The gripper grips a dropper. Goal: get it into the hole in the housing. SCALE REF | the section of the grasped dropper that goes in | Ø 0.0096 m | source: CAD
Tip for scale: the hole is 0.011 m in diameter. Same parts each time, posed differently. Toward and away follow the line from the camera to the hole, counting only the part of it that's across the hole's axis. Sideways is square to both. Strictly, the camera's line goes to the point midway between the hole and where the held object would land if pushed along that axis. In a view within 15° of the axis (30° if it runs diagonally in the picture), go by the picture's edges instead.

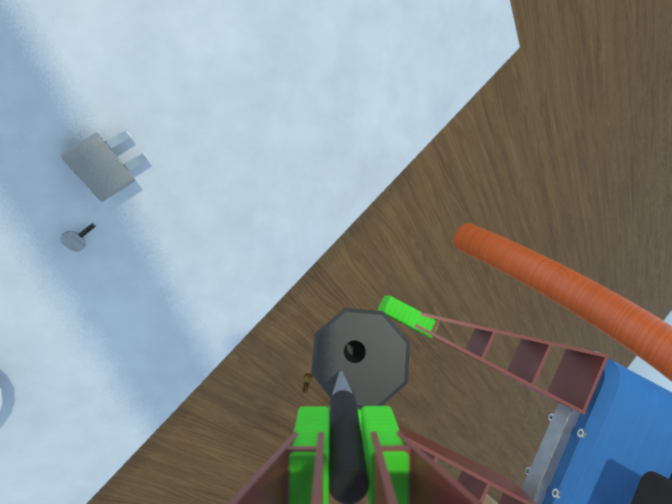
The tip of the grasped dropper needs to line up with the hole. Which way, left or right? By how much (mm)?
right, 6.6 mm

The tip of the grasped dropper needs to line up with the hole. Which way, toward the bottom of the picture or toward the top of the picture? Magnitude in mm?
up, 9.7 mm
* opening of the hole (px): [354, 351]
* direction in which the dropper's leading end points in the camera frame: [-0.01, -0.01, 1.00]

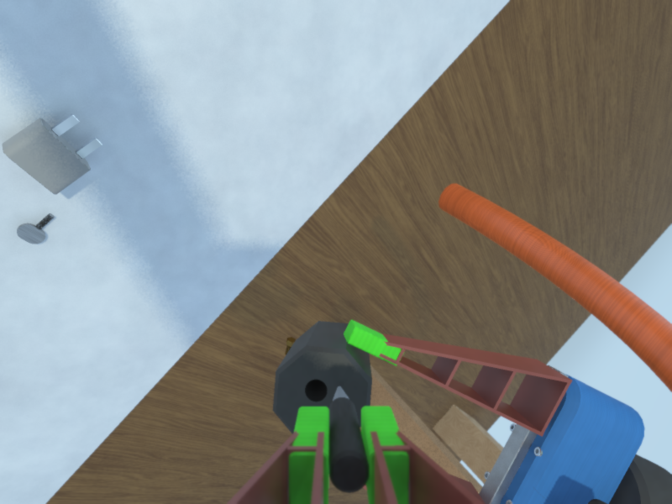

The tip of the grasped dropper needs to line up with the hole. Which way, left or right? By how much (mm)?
left, 10.7 mm

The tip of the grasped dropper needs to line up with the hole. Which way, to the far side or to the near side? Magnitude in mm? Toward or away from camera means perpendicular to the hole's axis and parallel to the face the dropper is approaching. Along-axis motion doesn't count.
far side, 4.2 mm
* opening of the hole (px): [316, 390]
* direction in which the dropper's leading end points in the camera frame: [-0.02, 0.10, 0.99]

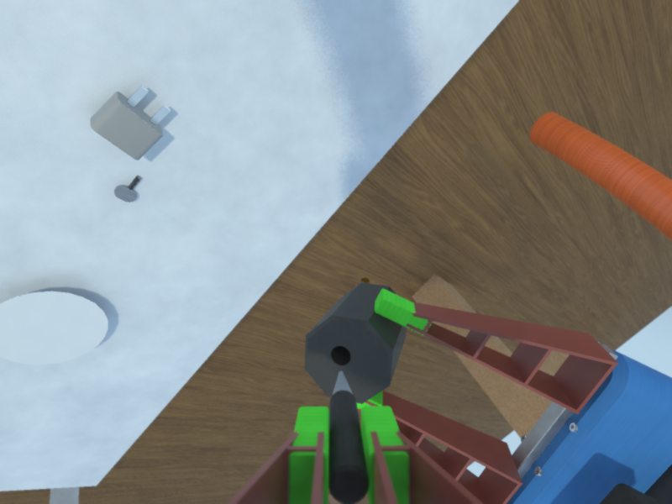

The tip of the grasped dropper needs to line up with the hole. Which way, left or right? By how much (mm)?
left, 4.5 mm

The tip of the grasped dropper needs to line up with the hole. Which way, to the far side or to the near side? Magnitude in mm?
far side, 3.1 mm
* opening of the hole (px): [340, 355]
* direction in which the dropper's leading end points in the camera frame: [-0.01, -0.01, 1.00]

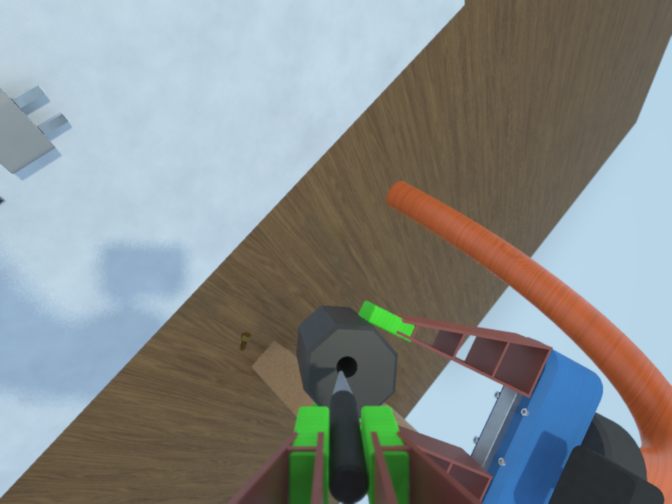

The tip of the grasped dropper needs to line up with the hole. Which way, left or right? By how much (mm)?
right, 4.0 mm
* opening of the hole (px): [346, 367]
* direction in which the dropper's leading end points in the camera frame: [-0.01, -0.01, 1.00]

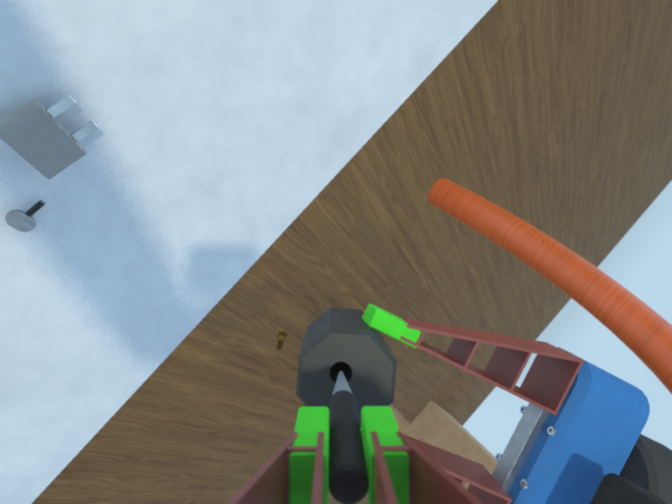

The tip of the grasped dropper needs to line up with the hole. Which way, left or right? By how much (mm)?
0.0 mm

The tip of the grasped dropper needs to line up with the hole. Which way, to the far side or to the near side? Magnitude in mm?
0.0 mm
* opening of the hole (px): [340, 372]
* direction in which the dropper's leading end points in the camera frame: [-0.01, -0.01, 1.00]

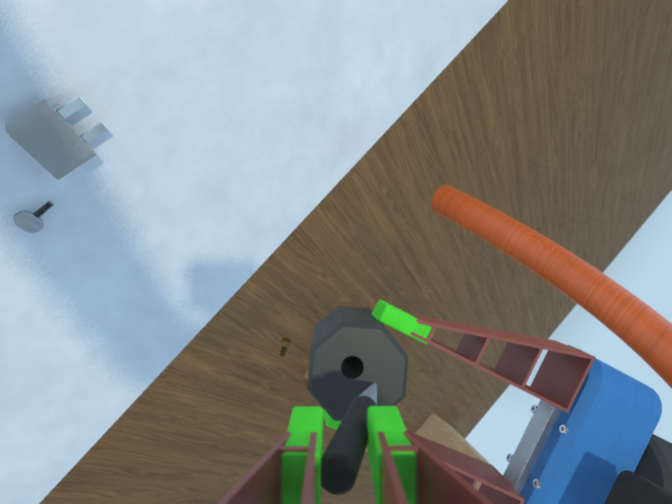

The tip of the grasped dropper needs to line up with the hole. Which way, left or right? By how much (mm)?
left, 8.1 mm

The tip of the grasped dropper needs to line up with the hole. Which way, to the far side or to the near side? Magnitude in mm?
near side, 10.7 mm
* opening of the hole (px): [352, 367]
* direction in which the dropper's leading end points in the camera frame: [0.20, 0.07, 0.98]

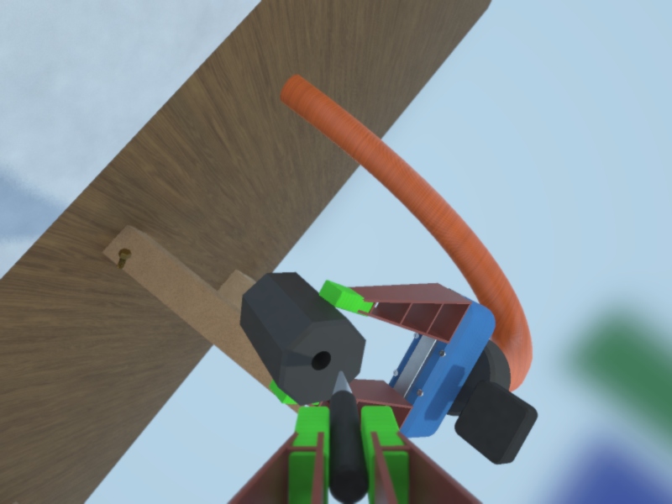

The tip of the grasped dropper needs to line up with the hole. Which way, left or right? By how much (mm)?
left, 3.4 mm

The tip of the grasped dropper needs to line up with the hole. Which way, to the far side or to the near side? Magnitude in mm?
near side, 3.4 mm
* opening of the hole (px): [321, 360]
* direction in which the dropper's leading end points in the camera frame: [-0.01, -0.01, 1.00]

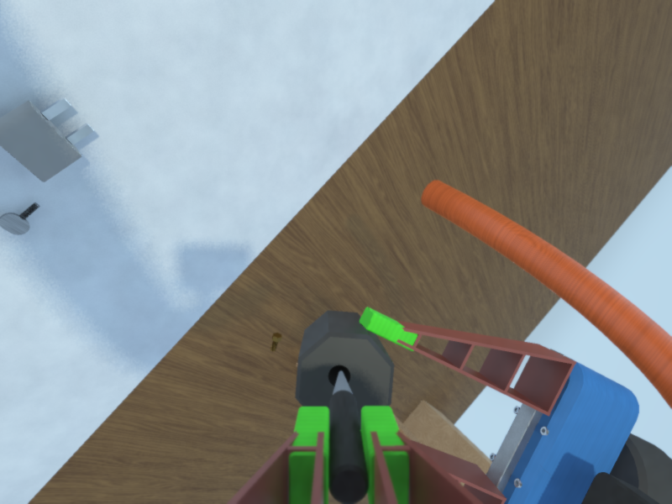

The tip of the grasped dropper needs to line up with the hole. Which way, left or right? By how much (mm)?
left, 0.9 mm

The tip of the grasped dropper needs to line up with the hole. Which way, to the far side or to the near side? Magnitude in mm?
far side, 2.3 mm
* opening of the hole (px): [339, 376]
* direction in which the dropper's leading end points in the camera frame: [-0.01, -0.01, 1.00]
